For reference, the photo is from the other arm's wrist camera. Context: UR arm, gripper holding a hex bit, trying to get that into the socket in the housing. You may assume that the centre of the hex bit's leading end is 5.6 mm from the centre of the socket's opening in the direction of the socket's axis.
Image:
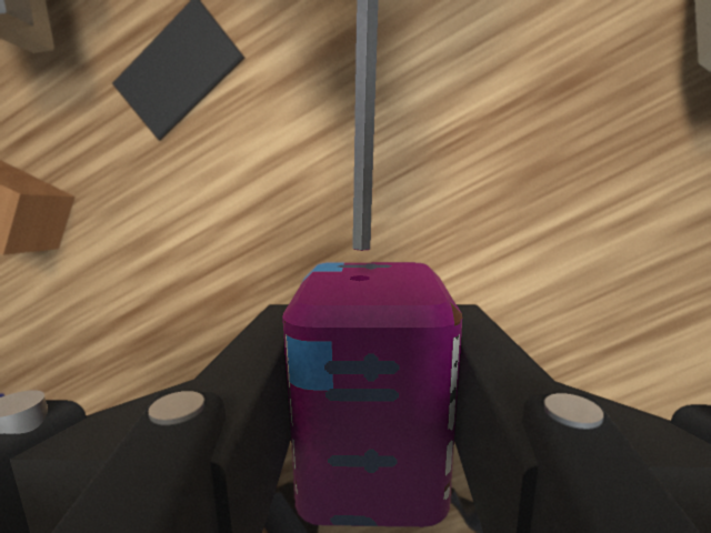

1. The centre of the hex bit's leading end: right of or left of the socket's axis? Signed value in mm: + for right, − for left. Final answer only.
0

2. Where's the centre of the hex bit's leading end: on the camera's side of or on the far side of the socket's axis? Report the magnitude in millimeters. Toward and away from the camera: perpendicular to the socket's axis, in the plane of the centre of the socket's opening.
camera's side, 4 mm

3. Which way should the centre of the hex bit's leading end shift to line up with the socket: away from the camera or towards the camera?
away

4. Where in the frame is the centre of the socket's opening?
(359, 278)

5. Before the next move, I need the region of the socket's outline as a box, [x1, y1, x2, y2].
[350, 275, 369, 281]

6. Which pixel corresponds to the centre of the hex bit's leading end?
(361, 248)

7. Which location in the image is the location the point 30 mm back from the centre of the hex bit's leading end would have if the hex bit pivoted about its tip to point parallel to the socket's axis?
(359, 20)

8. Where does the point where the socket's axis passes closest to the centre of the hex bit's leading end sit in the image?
(359, 244)

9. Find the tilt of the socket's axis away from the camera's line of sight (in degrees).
74°
